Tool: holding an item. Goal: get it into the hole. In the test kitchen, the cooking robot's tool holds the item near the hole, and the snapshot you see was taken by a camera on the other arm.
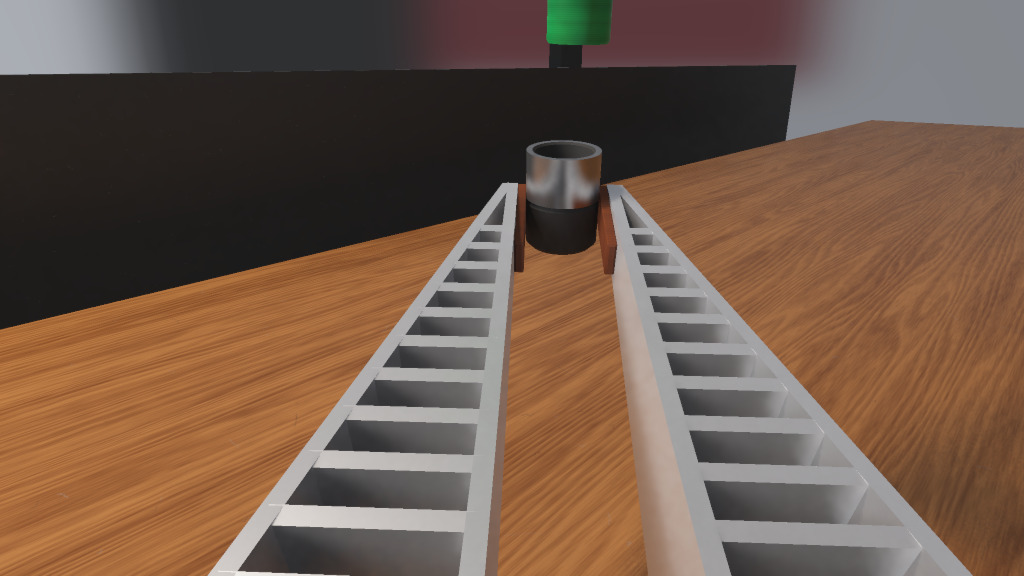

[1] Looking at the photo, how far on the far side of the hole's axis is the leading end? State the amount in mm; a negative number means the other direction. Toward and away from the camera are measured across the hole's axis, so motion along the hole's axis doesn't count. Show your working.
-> Leading end at [578, 43], hole at [564, 149]
Gap along the axis ≈ 24.3 mm
Pushed straight in, it lands at [572, 155]
Its miss has a component of 5.2 px towards the camera
Scale that way ≈ 1.15 px/mm
Offset = 5.2 / 1.15 = 4.5 mm
So: -4.5
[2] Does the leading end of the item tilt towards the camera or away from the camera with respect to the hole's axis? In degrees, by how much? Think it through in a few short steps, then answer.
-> If it were straight, the item would be seen about 84° from end-on
It's seen about 87° from end-on
Its back end leans 87 - 84 = 3° away from the camera, so its leading end points towards the camera
So: 3° towards
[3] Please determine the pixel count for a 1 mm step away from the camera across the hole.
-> 1.1
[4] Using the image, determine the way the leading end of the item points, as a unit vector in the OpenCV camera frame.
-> [-0.01, 0.91, 0.42]
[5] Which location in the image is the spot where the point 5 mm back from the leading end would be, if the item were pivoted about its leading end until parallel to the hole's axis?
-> [579, 17]
